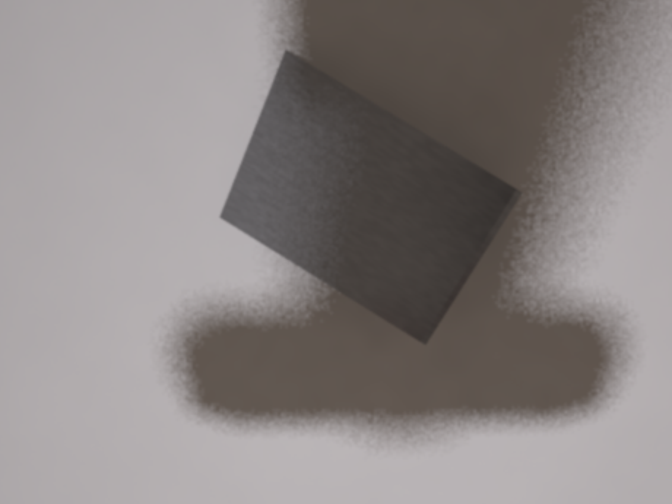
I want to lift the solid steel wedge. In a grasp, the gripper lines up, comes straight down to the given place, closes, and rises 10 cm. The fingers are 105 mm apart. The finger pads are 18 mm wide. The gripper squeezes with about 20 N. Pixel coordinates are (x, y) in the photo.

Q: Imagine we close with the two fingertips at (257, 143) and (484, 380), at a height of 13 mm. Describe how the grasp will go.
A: It slips out of the fingers as they lift.
